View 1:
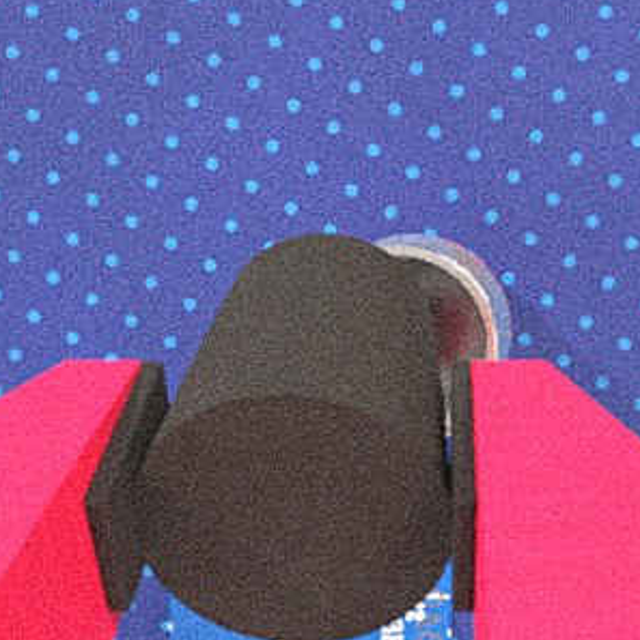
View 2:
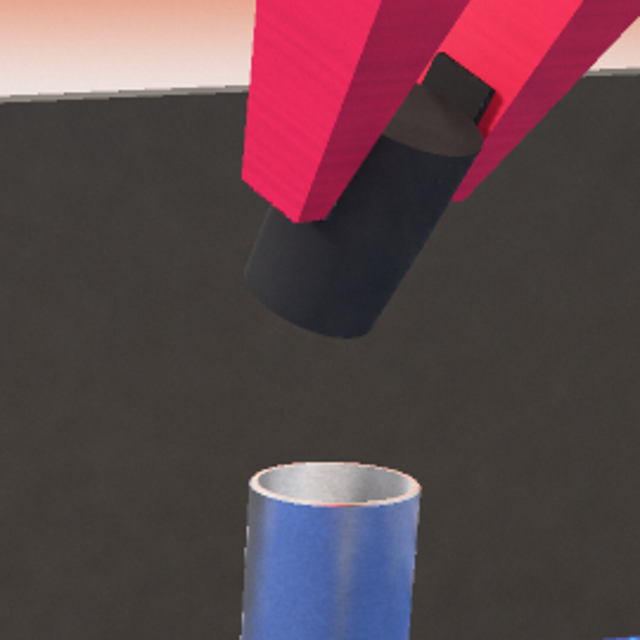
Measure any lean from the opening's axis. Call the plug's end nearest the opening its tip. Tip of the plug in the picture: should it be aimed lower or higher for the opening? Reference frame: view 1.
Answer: lower

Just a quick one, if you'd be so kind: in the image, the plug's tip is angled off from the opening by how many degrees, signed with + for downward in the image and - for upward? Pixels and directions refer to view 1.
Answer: -26°

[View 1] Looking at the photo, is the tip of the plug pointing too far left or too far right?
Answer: It's pointing too far left.

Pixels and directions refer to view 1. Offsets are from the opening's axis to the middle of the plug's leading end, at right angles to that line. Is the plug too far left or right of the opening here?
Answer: left

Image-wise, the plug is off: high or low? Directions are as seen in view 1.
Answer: High
